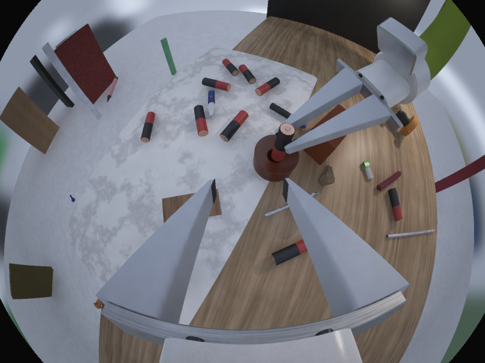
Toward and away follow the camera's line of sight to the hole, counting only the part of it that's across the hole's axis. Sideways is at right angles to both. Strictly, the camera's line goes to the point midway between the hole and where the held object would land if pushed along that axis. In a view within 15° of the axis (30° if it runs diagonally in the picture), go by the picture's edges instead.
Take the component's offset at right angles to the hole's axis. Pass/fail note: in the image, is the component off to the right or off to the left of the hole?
Off to the right

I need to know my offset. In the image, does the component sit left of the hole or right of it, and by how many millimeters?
Right of it, 2.6 mm

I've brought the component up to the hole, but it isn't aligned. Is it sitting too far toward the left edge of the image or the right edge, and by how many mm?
The right edge, 2.6 mm
